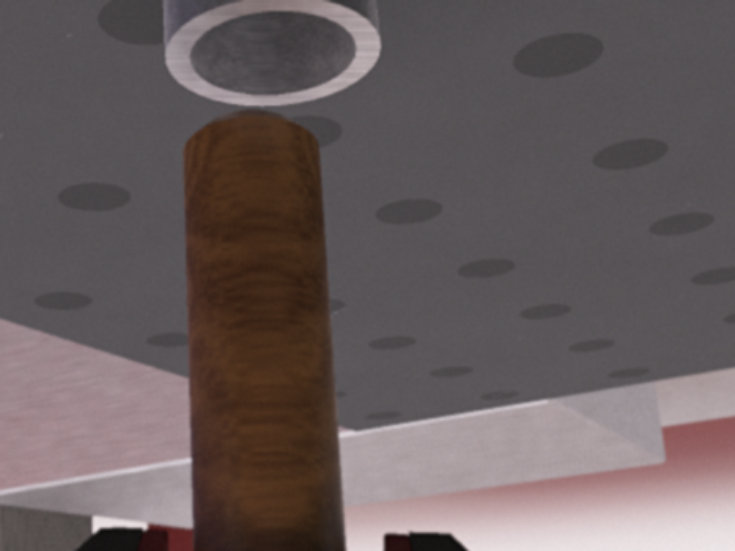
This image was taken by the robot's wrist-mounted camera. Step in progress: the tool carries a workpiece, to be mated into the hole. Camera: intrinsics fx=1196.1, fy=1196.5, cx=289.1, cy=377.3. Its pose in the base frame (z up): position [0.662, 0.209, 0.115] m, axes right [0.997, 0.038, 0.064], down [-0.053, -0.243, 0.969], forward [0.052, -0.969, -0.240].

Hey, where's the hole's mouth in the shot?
(273, 55)
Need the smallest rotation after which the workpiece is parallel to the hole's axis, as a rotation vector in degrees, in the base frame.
[5, 1, 0]
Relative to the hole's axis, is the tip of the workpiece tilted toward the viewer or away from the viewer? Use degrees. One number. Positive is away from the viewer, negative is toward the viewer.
5
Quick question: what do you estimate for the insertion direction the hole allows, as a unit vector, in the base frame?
[0.00, 0.00, -1.00]
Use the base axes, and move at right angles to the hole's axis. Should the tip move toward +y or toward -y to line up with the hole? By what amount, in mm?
+y, 7.2 mm
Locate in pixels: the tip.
(250, 135)
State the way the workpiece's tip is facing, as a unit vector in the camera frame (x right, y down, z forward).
[-0.05, -0.94, 0.32]
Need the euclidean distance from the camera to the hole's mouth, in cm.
12.4 cm
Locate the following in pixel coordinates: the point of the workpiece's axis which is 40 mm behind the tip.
(268, 510)
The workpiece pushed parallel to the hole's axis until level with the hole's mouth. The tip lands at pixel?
(247, 91)
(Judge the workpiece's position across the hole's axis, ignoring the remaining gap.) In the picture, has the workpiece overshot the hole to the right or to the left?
It has overshot to the left.
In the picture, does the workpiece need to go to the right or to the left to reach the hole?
It needs to go to the right.
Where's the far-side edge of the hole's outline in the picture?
(274, 95)
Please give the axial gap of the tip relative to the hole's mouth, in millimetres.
5.1 mm
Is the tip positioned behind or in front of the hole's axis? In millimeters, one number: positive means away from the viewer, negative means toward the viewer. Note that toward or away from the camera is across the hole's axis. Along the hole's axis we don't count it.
7.1
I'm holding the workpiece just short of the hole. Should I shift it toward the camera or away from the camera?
I should shift it toward the camera.
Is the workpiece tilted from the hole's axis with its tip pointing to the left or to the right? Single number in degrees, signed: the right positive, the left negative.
1
